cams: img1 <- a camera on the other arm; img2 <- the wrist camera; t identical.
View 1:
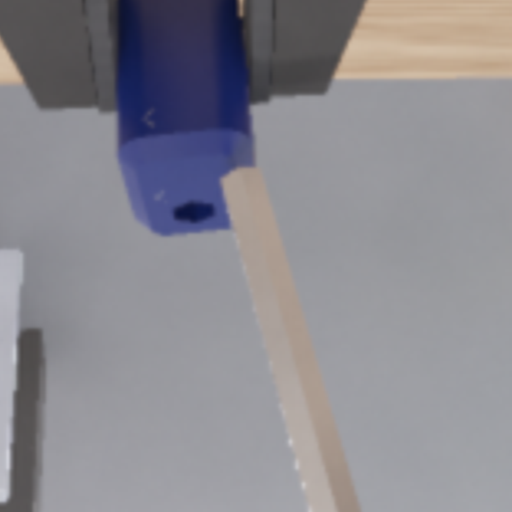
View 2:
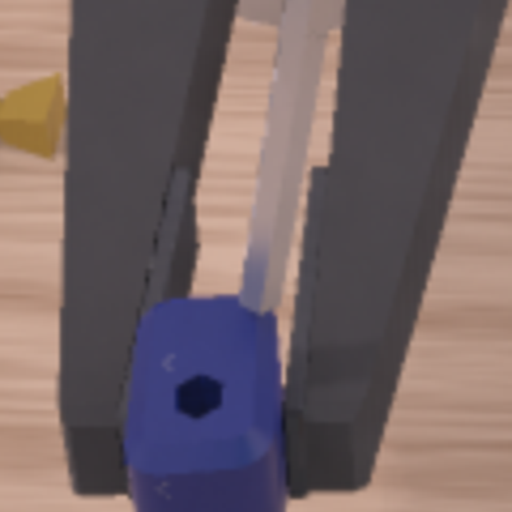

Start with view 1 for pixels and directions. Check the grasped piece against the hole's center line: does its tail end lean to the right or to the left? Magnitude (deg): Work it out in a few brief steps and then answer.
Tip at (240, 176)
30 mm back along its center line: (324, 475)
If it were straight, that would be at (265, 487)
The difference has a component of 60.4 px to the right
At about 11.62 px/mm, that's 60.4 / 11.62 = 5.2 mm
Its tail end leans asin(5.2 / 30) = 10° that way, so its tip points to the left
Final answer: 10° right

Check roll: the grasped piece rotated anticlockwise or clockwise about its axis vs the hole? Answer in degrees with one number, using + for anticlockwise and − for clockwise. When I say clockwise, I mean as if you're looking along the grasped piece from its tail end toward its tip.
0

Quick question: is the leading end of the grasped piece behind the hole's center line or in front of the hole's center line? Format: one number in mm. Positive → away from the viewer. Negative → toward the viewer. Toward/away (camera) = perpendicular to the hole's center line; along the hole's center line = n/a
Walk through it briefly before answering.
View 1: tip at (240, 176), hole at (193, 212)
View 2: tip at (260, 297), hole at (198, 396)
Let g be the gap along the axis, d the offset away from view 1's camera, and s the offset to the right in view 1
s ≈ 5.1 mm
In view 1 it looks -3.2 mm out along the axis: 0.89 g + 0.46 d - 0.01 s = -3.2
In view 2 it looks 7.9 mm out along the axis: 0.62 g - 0.77 d - 0.17 s = 7.9
Solving: g = 1.7 mm, d = -10.1 mm
Final answer: -10.1
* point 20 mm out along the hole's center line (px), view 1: (203, 397)
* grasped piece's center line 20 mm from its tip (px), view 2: (284, 151)
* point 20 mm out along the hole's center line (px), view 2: (180, 248)
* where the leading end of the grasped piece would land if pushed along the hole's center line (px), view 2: (261, 308)
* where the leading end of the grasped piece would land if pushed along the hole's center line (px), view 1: (239, 161)
